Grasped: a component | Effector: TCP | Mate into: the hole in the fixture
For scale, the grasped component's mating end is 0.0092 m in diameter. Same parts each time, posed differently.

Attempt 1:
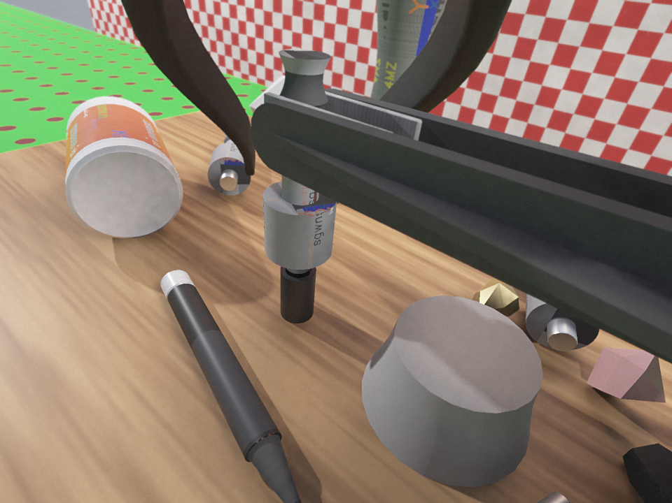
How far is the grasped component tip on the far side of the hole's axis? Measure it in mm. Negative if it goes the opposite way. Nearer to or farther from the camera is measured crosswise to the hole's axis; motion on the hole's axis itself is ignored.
0.1
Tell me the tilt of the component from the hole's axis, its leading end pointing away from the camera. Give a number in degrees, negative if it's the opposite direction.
0

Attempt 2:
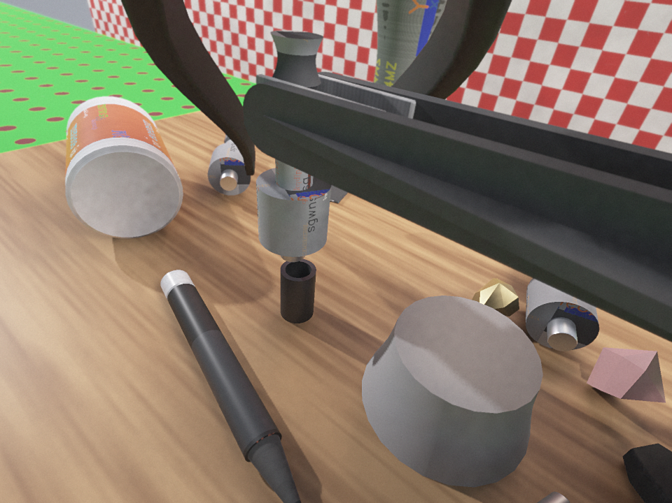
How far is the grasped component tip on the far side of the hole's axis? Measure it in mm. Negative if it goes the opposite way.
1.6
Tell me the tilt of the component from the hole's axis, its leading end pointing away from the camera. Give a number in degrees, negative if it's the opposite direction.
0

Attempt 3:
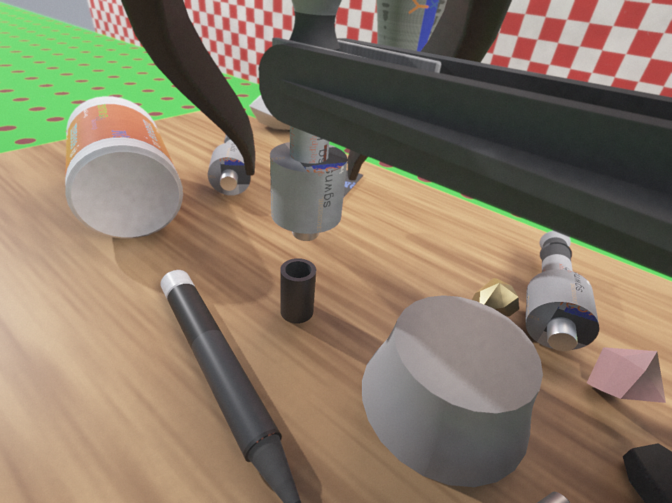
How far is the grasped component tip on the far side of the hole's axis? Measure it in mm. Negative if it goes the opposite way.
2.3
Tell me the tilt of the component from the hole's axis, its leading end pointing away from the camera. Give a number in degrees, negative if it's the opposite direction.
0

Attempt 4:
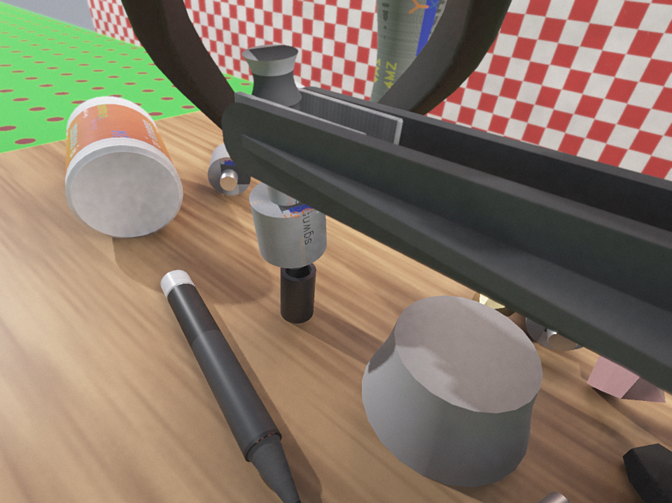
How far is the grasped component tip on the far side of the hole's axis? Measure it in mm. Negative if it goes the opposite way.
1.1
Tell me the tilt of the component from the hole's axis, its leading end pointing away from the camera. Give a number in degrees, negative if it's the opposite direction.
6

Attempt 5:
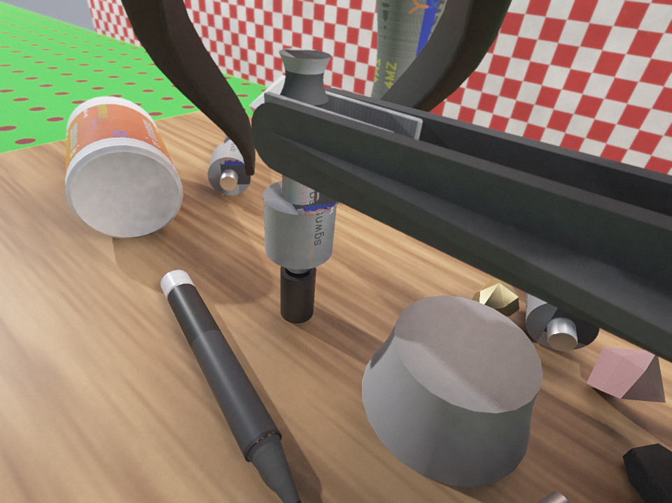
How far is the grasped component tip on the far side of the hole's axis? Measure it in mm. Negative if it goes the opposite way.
0.0
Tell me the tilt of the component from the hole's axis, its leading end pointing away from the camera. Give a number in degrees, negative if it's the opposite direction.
0

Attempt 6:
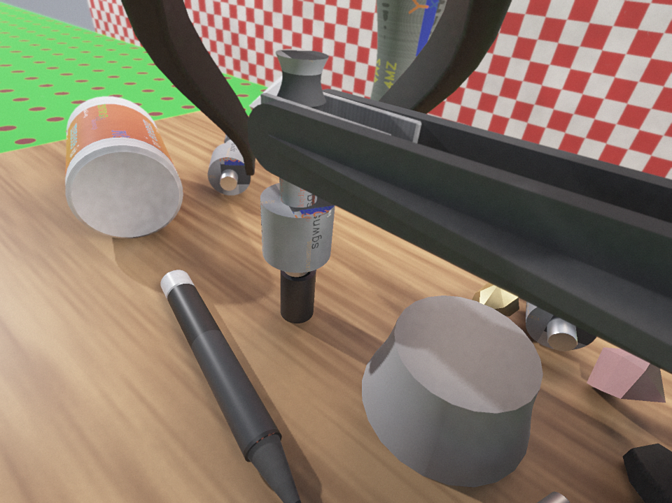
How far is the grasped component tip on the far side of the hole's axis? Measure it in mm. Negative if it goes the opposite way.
-1.9
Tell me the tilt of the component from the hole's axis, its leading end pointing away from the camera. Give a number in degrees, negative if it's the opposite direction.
0

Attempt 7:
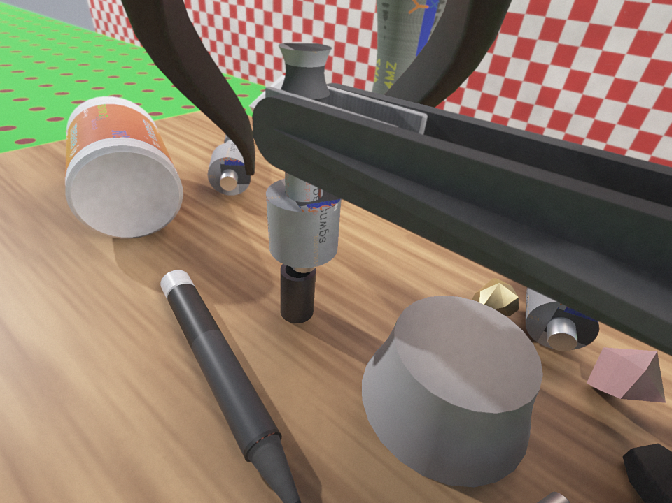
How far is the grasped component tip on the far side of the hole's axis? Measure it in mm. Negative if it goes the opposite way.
-1.6
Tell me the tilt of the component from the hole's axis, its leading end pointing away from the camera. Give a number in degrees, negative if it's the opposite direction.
0

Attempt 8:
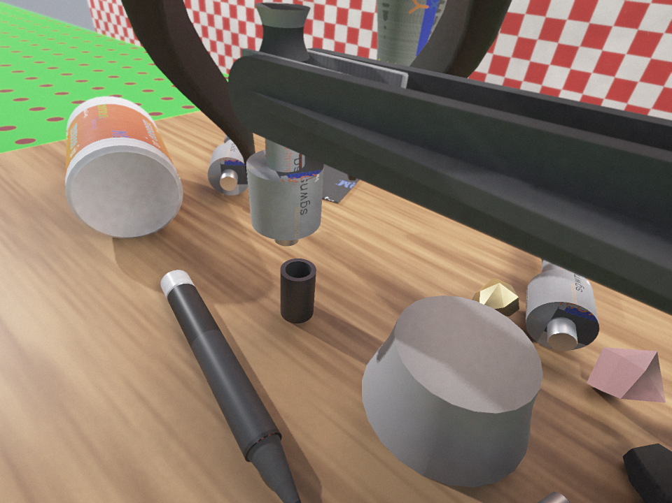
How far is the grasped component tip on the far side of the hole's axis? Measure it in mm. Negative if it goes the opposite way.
3.1
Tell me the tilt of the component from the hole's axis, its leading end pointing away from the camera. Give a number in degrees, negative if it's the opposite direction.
2
